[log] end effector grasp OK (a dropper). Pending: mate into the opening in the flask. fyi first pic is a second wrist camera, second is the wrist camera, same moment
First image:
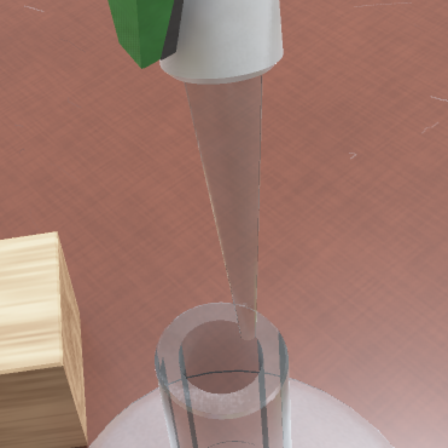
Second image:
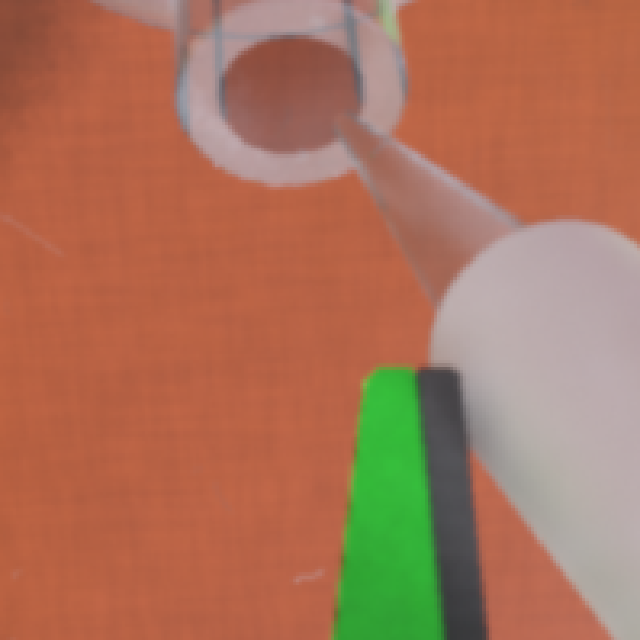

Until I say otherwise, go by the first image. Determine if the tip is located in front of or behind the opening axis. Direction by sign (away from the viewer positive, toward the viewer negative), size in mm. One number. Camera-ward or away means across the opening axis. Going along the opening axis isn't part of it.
1
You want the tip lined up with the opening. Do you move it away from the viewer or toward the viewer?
Toward
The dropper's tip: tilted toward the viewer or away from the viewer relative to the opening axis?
Toward
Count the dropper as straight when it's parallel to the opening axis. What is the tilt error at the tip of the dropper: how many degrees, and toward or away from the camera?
21° toward the camera
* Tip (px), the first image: (248, 336)
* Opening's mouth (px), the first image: (220, 355)
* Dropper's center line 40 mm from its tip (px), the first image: (219, 40)
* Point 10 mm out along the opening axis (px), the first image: (215, 309)
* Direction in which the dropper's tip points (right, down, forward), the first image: [0.14, 0.94, 0.32]
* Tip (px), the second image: (346, 124)
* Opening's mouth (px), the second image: (291, 96)
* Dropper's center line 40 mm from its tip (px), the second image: (567, 359)
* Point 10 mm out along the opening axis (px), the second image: (300, 181)
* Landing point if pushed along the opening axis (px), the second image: (343, 107)
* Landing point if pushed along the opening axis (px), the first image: (249, 345)
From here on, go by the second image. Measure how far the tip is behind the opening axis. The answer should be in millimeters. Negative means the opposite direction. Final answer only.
2
